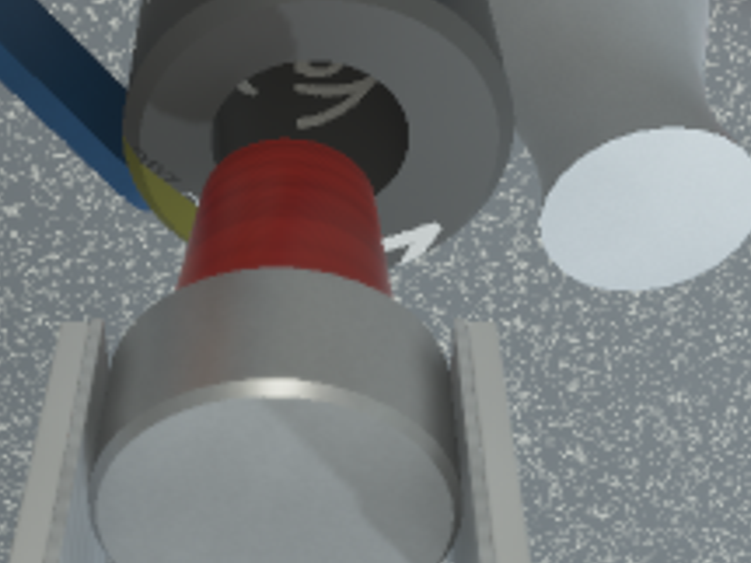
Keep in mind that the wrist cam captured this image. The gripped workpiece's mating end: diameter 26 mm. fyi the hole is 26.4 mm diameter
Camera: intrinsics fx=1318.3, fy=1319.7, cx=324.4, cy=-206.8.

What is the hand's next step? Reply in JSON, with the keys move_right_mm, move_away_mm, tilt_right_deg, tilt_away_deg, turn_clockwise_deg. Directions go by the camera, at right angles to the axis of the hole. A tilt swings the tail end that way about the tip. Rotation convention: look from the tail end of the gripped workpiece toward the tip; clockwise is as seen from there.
{"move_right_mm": 3.0, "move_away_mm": 0.0, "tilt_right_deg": 2, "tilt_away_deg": 0, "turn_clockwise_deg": 0}
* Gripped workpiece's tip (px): x=288, y=207
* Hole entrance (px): x=310, y=140
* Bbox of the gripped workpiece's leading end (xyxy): [201, 139, 375, 271]
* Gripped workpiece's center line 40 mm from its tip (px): x=275, y=505
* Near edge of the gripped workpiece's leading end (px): x=286, y=138
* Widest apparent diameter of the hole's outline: 198 px
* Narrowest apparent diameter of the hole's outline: 154 px
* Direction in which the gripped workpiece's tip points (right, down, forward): [0.01, -0.44, 0.90]
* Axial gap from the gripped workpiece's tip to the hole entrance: 12.0 mm
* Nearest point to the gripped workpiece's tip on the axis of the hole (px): x=312, y=206
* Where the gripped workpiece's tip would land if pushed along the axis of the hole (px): x=287, y=141
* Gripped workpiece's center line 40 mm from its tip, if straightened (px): x=291, y=504
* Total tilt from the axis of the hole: 2.2°
